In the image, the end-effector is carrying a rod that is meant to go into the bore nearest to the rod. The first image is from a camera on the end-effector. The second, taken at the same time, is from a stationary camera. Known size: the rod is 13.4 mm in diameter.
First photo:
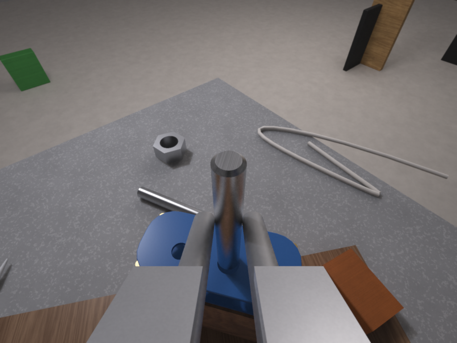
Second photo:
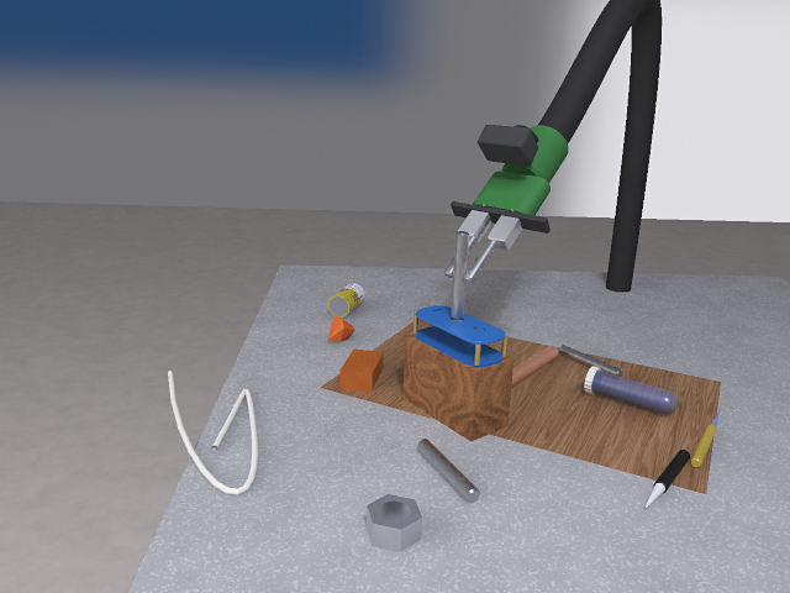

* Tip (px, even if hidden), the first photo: [228, 259]
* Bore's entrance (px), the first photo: [228, 263]
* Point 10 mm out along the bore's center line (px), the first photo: [228, 256]
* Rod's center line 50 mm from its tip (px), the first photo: [228, 217]
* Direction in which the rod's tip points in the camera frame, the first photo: [0.00, 0.66, 0.75]
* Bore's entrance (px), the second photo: [457, 319]
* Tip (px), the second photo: [456, 317]
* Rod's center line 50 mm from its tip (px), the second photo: [460, 270]
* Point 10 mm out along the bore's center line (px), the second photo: [458, 310]
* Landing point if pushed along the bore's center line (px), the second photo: [456, 319]
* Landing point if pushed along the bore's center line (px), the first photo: [228, 261]
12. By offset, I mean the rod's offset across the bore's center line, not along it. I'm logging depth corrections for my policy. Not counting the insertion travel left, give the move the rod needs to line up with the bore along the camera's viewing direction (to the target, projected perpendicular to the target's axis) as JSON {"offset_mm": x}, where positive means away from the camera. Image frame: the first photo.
{"offset_mm": -1.2}
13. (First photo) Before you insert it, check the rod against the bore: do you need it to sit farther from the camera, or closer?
Closer
